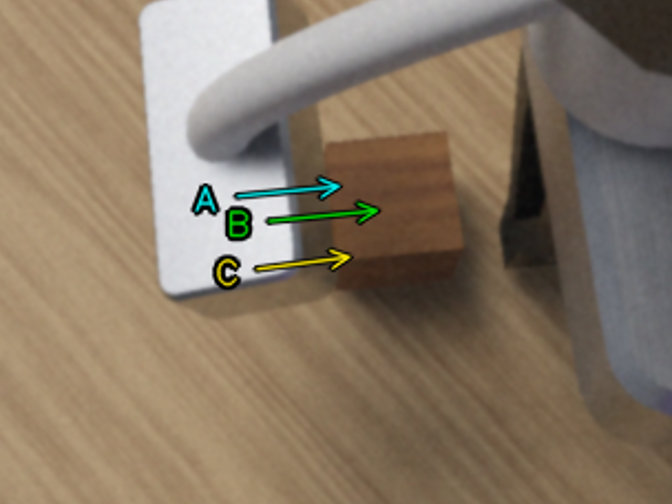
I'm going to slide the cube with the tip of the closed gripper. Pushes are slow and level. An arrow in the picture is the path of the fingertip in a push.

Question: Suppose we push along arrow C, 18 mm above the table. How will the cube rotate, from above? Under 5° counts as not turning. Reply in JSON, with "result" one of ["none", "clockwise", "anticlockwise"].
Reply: {"result": "anticlockwise"}
